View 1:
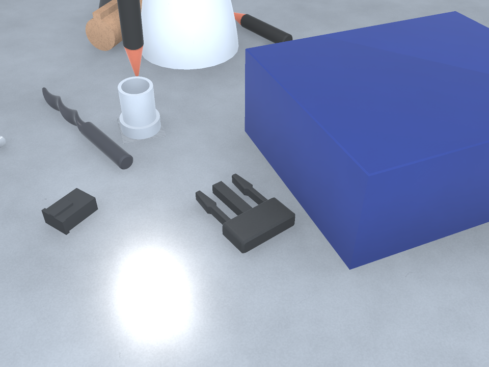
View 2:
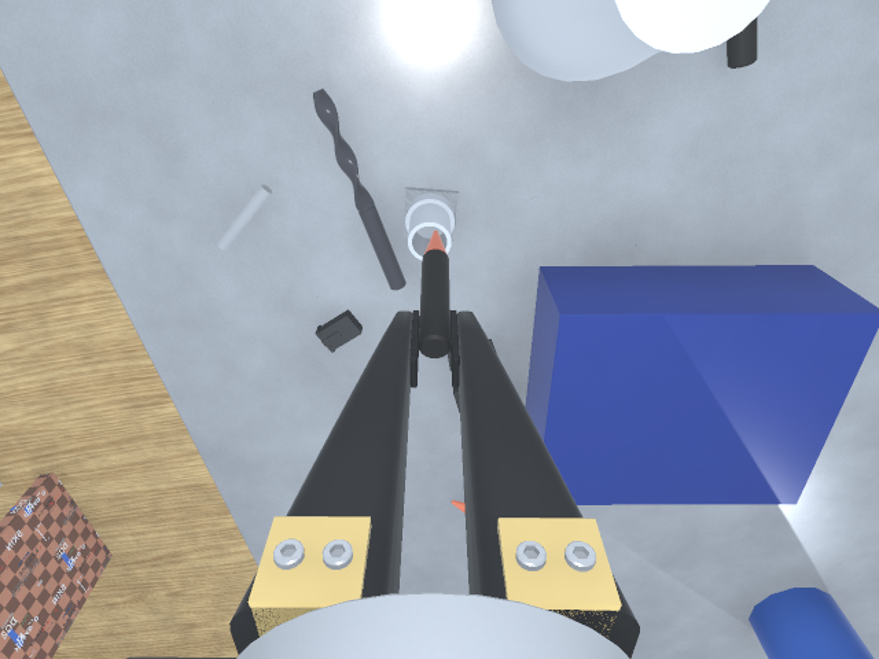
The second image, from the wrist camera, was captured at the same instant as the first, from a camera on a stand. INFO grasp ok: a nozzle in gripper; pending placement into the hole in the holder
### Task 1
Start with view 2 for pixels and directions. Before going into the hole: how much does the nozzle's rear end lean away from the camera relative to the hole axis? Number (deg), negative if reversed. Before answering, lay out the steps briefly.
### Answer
If it were straight, the nozzle would be seen about 25° from end-on
It's seen about 32° from end-on
Its rear end leans 32 - 25 = 7° further from the camera, so its tip points nearer to the camera
So: 7

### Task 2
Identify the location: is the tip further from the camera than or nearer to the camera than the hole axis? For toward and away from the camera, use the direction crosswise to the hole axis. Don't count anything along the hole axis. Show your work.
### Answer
View 2: tip at (435, 232), hole at (429, 242)
View 1: tip at (136, 75), hole at (135, 86)
Let g be the gap along the axis, d the offset away from view 2's camera, and s the offset to the right in view 2
s ≈ 2.7 mm
In view 2 it looks -4.3 mm out along the axis: 0.44 g + 0.9 d - 0.01 s = -4.3
In view 1 it looks 5.9 mm out along the axis: 0.84 g - 0.54 d + 0.09 s = 5.9
Solving: g = 2.8 mm, d = -6.1 mm
So: nearer

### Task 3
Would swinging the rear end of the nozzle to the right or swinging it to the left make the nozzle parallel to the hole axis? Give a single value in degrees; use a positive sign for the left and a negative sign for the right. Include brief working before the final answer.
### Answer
Tip at (435, 232)
50 mm back along its center line: (435, 306)
If it were straight, that would be at (435, 292)
The difference has a component of 0.5 px to the left
At about 2.77 px/mm, that's 0.5 / 2.77 = 0.2 mm
Its rear end leans asin(0.2 / 50) = 0° that way
So: 0
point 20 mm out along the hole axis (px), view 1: (130, 53)
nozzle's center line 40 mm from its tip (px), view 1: (129, 11)
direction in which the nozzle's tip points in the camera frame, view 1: [-0.07, 0.63, 0.77]
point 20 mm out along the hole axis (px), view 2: (429, 264)
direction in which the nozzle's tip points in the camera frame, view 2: [0.01, -0.67, 0.74]
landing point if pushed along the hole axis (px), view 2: (435, 229)
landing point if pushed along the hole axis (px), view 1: (137, 79)

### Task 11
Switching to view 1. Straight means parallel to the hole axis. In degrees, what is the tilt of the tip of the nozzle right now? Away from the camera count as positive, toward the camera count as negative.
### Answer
+7°

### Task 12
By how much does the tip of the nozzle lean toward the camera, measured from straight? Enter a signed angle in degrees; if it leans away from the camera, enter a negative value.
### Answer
-7°

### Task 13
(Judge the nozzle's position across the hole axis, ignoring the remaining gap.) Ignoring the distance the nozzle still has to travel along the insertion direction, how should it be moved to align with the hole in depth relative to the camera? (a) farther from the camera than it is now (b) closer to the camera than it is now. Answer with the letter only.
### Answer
b

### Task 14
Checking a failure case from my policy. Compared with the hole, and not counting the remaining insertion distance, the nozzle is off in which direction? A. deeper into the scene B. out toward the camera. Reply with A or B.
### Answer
A
